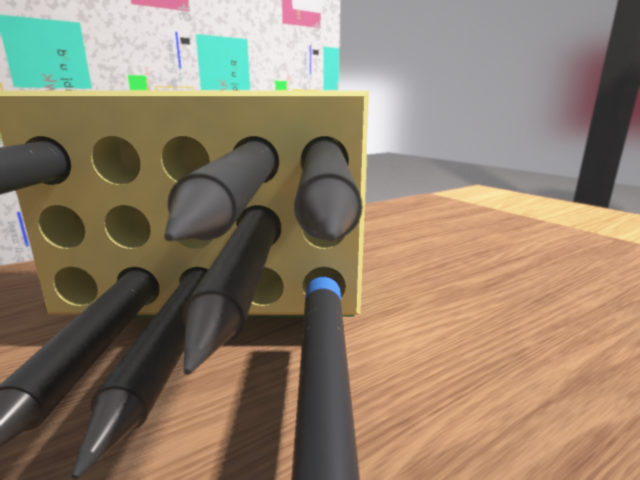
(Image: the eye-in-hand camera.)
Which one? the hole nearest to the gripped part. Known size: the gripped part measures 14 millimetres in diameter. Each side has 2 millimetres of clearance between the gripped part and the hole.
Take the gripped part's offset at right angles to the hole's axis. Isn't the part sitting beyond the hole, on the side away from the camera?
Yes
